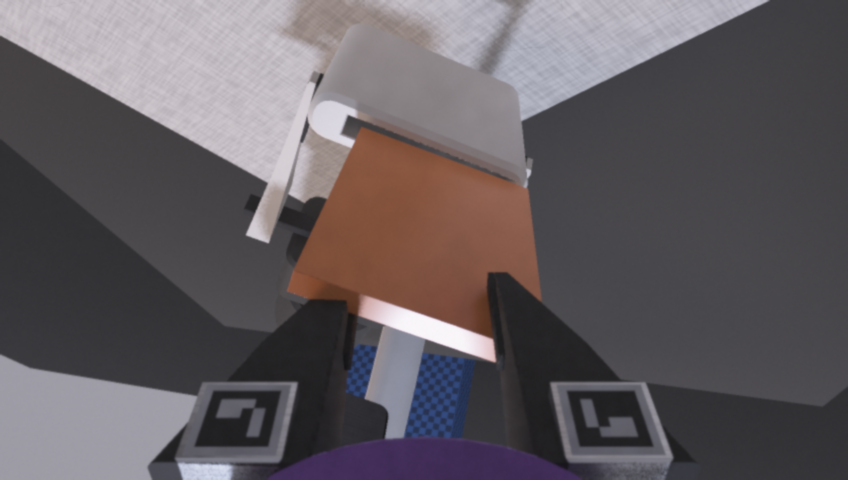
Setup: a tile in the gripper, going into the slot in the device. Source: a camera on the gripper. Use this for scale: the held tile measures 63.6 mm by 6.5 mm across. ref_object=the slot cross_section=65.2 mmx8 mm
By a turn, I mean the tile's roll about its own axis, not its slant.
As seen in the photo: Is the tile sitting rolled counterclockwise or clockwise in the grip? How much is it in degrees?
Clockwise, 19.9°
